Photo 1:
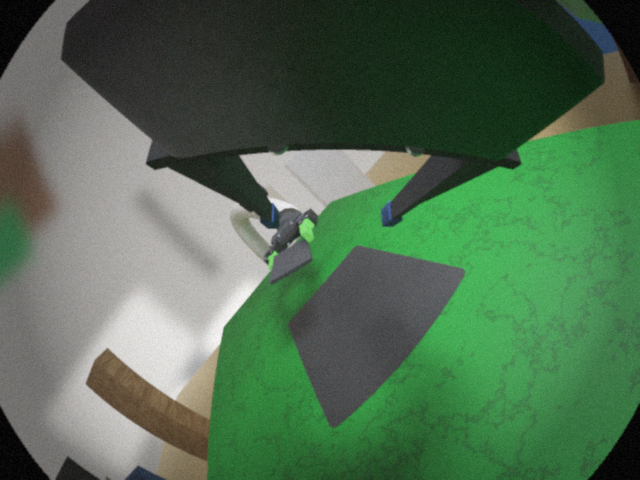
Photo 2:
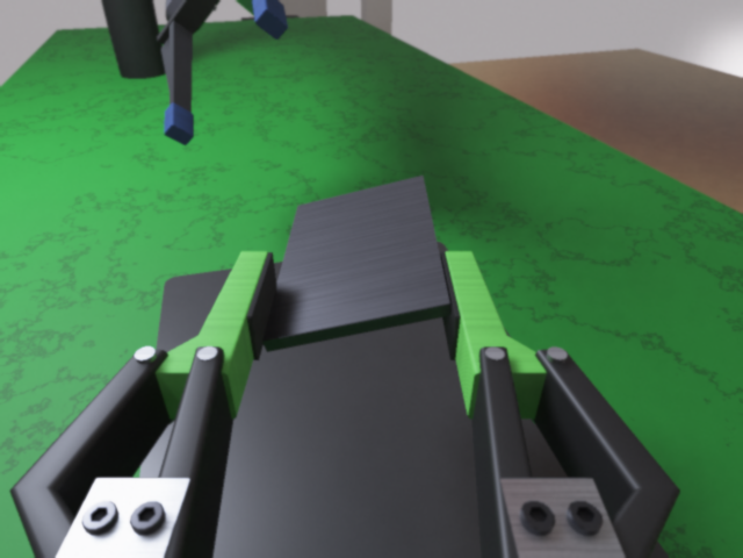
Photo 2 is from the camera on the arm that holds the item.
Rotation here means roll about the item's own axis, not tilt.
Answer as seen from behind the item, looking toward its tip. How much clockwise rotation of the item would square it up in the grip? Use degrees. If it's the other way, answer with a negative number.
15
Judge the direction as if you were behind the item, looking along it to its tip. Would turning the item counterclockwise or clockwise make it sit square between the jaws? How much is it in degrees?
15° clockwise
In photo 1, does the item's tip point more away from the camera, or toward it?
toward
